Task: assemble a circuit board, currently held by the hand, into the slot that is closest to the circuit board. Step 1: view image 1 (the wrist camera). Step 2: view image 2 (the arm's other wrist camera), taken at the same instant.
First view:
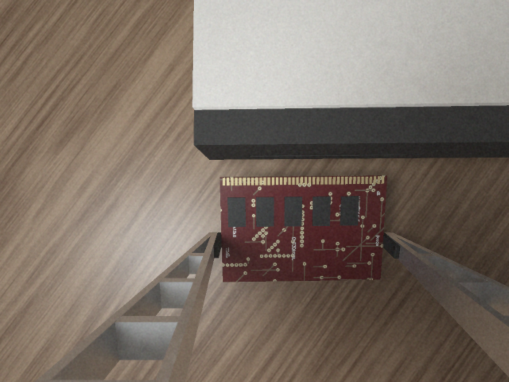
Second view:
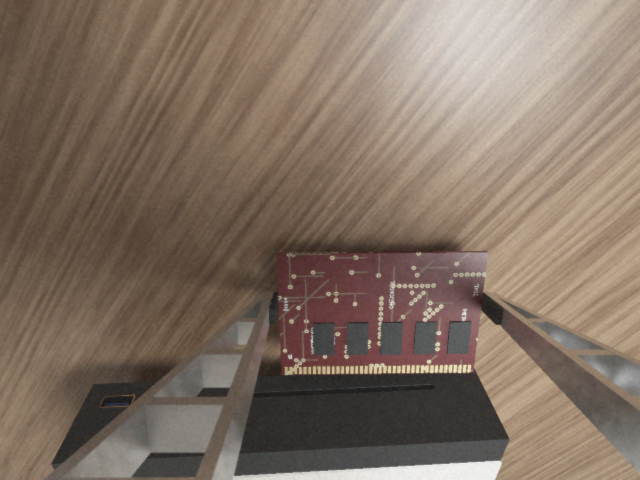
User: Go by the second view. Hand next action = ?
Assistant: Swing the circuit board's tail end 3 degrees right and 14 degrees to the near side, pivoting on its leading end. Roll it 3 degrees counterclockwise, as seen from its tail end. Move the circuit board 14.6 mm left and 3.6 mm to the near side. Then push it straight in.
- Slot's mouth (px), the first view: (334, 155)
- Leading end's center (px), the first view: (303, 176)
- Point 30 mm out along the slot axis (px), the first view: (335, 216)
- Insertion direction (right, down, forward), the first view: [0.00, -1.00, 0.07]
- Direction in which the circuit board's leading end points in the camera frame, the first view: [-0.01, -0.99, -0.17]
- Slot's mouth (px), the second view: (341, 390)
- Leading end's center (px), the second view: (377, 372)
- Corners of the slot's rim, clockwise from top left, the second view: (249, 392), (430, 384), (432, 388), (249, 397)
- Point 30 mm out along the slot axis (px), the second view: (344, 341)
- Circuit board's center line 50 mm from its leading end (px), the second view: (381, 263)
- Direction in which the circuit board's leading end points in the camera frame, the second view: [0.01, 0.96, 0.29]
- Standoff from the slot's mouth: 10.1 mm
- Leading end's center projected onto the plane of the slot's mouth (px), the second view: (375, 388)
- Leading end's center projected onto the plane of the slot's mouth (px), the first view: (303, 155)
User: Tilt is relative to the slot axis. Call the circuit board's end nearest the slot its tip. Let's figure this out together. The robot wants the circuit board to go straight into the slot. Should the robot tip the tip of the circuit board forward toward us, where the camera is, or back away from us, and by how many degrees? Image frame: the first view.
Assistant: Back away from us, 14 degrees.
